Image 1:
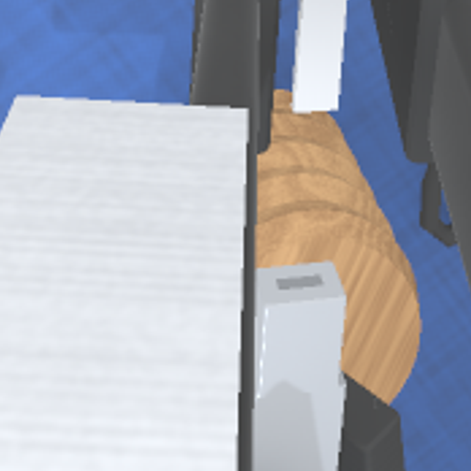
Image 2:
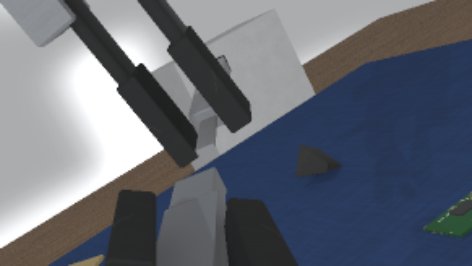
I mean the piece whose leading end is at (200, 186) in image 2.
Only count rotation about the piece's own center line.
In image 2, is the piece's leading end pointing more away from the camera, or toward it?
away

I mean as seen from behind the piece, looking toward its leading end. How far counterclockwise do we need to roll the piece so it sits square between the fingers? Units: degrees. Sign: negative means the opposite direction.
-31

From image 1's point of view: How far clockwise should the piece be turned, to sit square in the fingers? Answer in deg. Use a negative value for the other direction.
-31

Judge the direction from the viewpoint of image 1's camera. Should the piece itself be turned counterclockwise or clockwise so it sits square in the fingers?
counterclockwise

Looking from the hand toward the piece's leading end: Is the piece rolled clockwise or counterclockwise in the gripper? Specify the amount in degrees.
counterclockwise, 31 degrees
